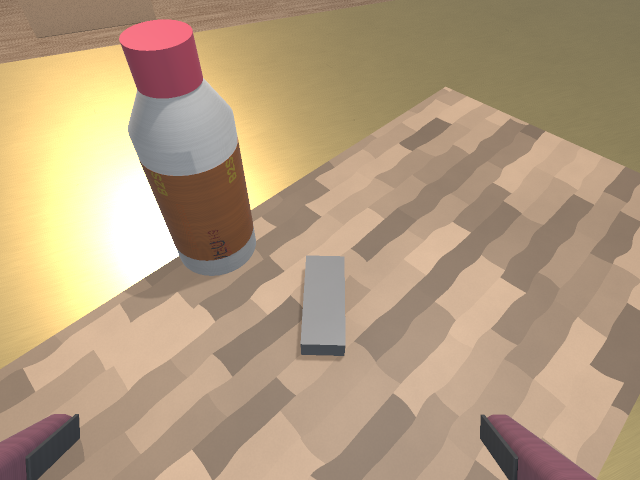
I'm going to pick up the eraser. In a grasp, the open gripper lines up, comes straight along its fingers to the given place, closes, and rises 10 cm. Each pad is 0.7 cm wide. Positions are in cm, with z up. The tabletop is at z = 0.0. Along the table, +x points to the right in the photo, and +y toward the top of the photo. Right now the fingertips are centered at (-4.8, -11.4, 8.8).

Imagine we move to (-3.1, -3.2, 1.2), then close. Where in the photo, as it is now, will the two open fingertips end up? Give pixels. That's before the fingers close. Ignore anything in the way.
(232, 305) and (429, 305)

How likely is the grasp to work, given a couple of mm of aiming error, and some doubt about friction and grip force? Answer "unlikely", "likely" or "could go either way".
likely

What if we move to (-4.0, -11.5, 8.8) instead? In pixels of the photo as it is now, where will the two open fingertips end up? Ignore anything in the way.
(109, 431) and (512, 431)

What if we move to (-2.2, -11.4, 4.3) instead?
(211, 464) and (515, 464)
